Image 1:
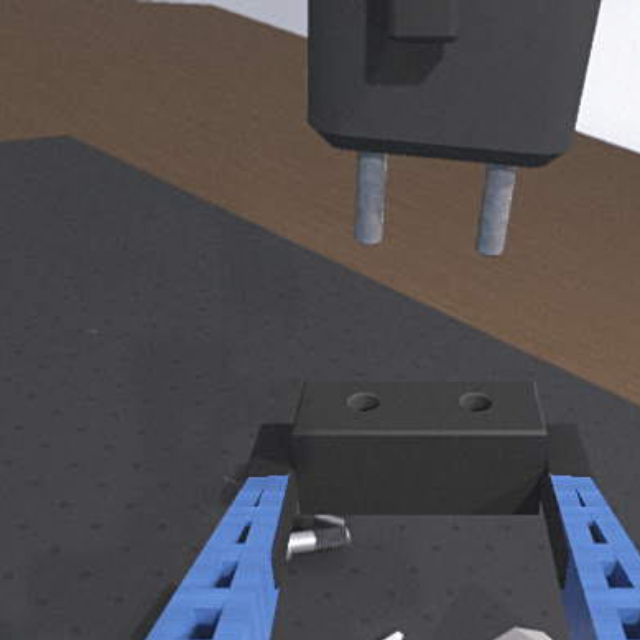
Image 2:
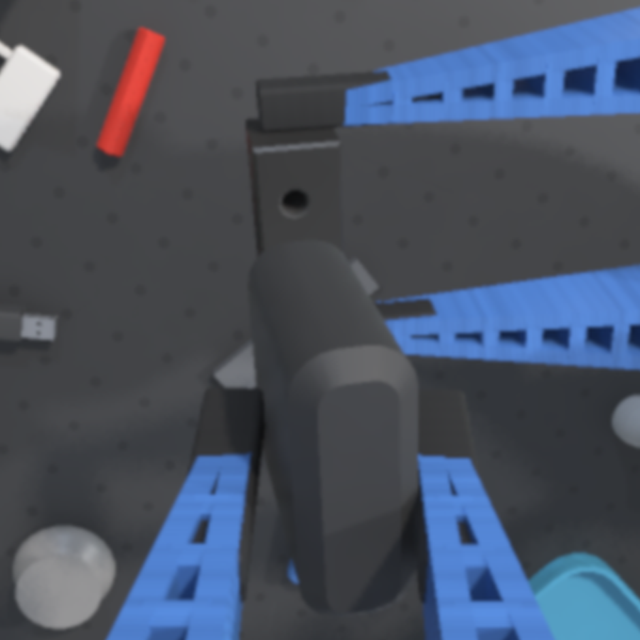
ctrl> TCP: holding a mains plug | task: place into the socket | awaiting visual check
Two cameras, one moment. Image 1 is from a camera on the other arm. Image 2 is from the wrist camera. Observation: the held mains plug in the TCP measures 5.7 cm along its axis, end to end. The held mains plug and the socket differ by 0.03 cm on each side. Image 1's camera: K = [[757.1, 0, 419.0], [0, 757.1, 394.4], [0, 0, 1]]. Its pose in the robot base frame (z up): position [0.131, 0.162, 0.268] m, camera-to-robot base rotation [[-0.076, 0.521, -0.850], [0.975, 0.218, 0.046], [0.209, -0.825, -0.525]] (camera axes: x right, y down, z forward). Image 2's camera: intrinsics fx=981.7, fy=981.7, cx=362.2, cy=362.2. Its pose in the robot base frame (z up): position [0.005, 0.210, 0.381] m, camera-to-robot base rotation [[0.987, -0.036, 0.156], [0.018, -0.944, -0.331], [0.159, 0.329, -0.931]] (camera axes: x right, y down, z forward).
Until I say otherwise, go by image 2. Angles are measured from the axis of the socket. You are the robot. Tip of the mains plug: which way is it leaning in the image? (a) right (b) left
b
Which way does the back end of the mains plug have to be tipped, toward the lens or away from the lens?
Away from the lens
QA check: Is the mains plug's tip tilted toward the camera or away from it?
The tip is tilted 4° away from the camera.
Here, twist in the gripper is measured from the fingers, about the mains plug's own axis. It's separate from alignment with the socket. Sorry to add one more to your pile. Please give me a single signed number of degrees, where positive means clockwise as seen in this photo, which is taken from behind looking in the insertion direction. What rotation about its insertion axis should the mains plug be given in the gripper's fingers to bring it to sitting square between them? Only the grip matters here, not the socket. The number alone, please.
3
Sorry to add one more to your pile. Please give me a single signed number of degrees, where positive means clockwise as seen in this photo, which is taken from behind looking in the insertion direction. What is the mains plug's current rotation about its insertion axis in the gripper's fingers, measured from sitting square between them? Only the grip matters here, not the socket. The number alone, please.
-3
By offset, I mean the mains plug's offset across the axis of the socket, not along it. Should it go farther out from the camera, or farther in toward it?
Farther out from the camera, 2.1 mm.
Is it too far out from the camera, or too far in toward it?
Too far in toward the camera, 2.1 mm.
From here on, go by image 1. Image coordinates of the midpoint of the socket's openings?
(420, 401)
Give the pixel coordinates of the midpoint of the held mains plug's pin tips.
(428, 246)
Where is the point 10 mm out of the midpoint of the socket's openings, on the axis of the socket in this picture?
(420, 350)
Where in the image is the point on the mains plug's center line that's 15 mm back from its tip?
(437, 151)
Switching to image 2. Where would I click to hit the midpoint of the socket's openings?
(297, 250)
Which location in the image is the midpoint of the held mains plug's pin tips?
(285, 312)
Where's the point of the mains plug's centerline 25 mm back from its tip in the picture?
(312, 380)
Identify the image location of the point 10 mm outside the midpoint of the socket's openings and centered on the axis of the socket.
(304, 273)
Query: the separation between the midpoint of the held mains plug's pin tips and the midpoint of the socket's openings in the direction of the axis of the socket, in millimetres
25.6
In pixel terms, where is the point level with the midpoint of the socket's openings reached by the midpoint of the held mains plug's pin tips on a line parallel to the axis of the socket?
(269, 247)
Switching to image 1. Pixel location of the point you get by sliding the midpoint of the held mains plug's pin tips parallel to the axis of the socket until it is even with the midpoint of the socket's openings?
(427, 385)
